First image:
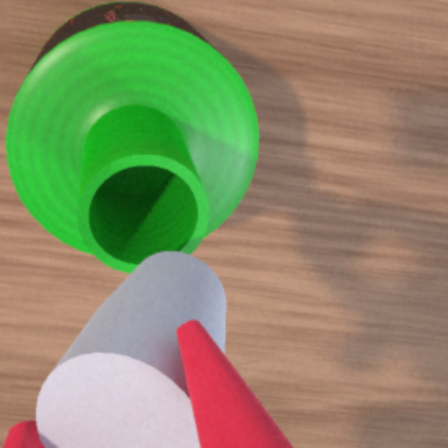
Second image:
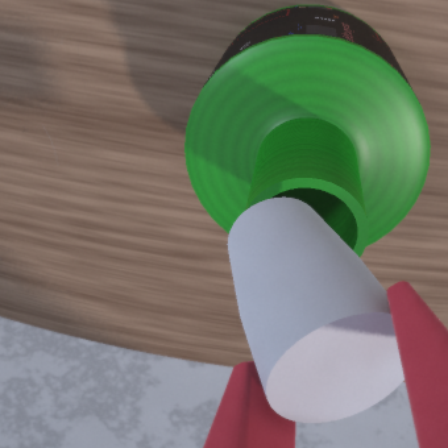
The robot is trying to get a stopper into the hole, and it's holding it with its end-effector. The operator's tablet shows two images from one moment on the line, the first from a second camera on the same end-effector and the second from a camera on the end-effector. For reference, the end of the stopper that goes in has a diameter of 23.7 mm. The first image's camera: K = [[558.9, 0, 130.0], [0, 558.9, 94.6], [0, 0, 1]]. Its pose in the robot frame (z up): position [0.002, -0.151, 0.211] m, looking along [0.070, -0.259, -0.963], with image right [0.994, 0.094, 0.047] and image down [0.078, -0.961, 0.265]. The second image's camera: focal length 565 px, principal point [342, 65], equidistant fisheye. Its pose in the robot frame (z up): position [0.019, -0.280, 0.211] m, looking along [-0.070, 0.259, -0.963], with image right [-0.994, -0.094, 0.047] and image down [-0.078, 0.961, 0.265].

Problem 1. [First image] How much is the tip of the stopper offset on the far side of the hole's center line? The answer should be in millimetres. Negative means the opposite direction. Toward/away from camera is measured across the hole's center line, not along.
10.1
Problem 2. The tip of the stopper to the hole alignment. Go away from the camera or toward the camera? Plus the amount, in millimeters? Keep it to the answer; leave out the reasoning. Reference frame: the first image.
toward, 10.1 mm
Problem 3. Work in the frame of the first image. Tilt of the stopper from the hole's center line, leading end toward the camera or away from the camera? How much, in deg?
away, 8 deg
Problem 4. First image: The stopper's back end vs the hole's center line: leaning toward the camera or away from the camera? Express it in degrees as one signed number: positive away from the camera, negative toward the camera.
-8
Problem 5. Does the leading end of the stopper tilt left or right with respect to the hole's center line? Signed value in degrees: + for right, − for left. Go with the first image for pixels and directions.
19
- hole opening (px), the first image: [143, 216]
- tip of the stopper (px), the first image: [177, 296]
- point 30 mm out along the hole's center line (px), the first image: [155, 299]
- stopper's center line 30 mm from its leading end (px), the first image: [133, 401]
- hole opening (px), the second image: [305, 233]
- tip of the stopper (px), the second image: [275, 238]
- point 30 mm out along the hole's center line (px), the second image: [303, 317]
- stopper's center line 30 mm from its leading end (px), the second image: [329, 342]
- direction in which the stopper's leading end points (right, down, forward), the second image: [-0.38, -0.32, 0.87]
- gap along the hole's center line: 16.3 mm
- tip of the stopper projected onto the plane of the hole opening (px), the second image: [279, 199]
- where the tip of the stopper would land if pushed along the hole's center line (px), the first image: [167, 252]
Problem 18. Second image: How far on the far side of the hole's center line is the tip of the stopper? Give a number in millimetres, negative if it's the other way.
-8.7
